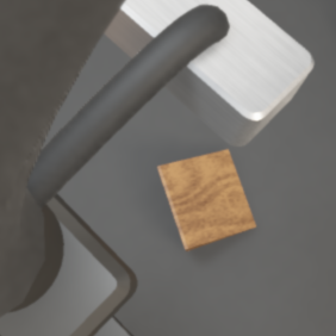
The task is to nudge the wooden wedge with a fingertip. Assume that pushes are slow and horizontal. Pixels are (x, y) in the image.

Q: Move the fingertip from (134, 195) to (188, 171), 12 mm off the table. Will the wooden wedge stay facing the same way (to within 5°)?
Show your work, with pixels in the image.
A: In the image, it goes mostly right.
The center of mass is at (197, 201).
The push's line passes above the center of mass.
Pushing right, above the center of mass, turns it clockwise.
Answer: No
